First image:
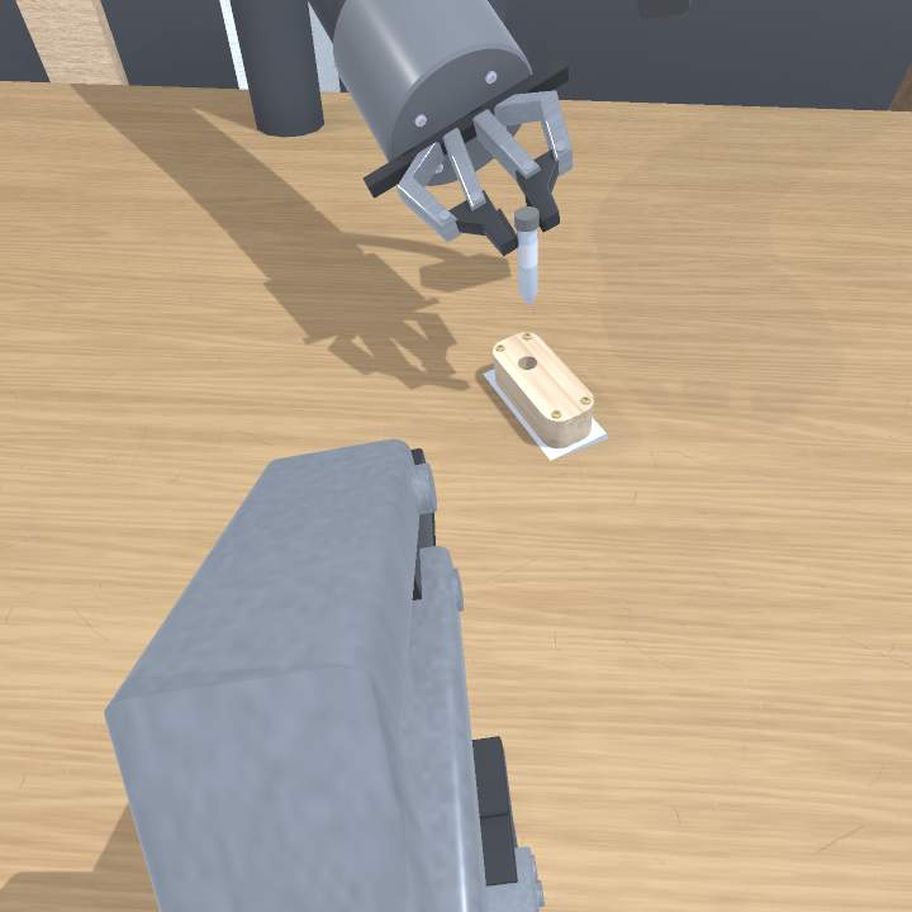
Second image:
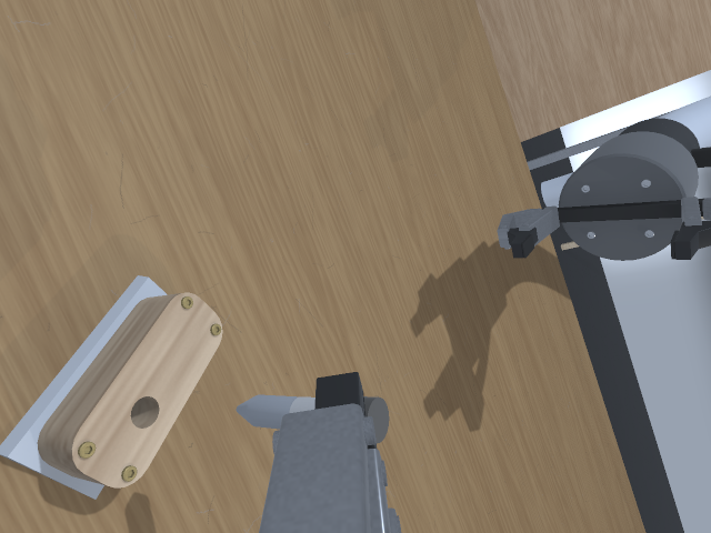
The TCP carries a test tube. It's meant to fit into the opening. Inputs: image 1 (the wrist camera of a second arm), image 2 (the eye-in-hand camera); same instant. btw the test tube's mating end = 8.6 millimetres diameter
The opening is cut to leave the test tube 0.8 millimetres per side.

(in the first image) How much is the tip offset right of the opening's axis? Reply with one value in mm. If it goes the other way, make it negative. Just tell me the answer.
1.6

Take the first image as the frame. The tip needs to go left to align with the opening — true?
yes

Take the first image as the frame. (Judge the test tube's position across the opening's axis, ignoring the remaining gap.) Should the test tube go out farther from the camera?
Yes

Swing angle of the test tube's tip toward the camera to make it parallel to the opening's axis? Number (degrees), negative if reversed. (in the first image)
0
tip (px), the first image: [528, 303]
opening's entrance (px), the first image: [527, 363]
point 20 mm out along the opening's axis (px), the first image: [526, 334]
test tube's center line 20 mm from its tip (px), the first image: [527, 268]
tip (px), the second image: [239, 409]
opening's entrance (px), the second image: [145, 412]
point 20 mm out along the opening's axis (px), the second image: [183, 416]
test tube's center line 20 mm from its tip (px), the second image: [291, 413]
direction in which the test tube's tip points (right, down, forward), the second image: [-0.84, 0.11, 0.53]
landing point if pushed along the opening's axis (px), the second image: [152, 402]
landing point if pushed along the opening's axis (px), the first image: [530, 367]

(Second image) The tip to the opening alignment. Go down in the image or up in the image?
down

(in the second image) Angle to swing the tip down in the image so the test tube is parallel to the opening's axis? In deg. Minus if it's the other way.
0
